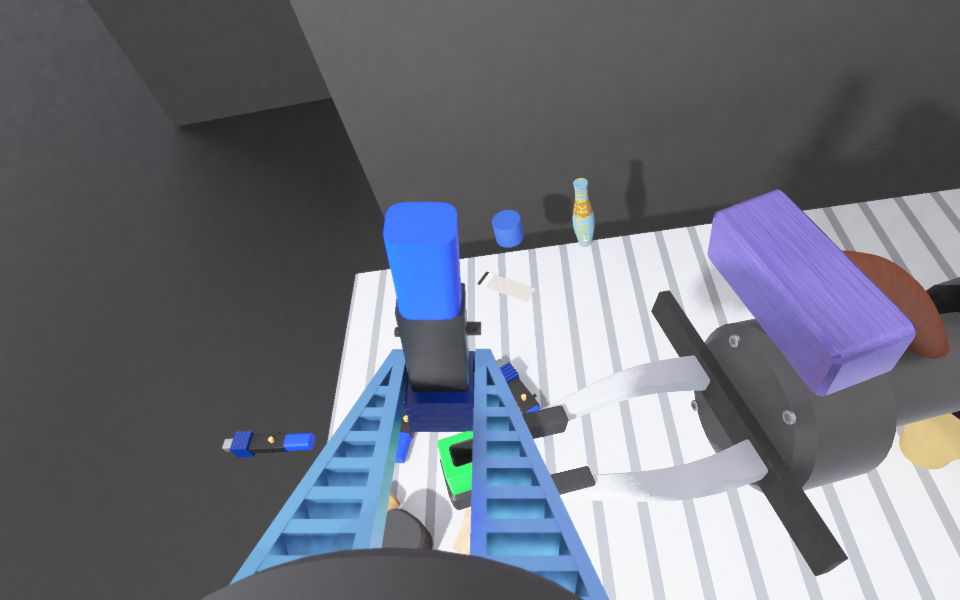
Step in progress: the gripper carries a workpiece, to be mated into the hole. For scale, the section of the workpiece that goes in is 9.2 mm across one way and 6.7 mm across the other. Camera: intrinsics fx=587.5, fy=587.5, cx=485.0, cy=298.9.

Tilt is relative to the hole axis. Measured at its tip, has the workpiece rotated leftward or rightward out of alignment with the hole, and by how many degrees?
Leftward, 5.4°
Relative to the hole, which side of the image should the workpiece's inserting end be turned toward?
Right
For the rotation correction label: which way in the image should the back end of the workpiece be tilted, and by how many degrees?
Left, 5.4°
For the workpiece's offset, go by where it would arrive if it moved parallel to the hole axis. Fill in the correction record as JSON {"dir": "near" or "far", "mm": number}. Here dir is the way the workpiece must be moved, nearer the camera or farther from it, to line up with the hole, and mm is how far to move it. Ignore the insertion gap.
{"dir": "far", "mm": 3.0}
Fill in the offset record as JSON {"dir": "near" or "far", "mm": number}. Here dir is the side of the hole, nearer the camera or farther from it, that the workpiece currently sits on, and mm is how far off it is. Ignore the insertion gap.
{"dir": "near", "mm": 3.0}
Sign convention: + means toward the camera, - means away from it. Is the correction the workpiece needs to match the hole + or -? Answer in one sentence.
The correction is -.
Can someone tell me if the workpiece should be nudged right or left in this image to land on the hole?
It should be nudged right.
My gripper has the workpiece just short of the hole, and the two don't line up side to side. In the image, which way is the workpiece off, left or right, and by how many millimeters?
Left, 2.6 mm
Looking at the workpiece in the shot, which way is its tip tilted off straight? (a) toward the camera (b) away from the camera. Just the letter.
b
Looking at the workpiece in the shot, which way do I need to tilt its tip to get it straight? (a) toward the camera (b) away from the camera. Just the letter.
a
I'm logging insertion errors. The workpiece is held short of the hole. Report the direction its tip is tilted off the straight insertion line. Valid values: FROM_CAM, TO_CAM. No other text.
FROM_CAM
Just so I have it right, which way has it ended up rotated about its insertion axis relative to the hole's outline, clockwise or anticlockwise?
Clockwise
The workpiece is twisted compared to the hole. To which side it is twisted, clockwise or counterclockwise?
Clockwise
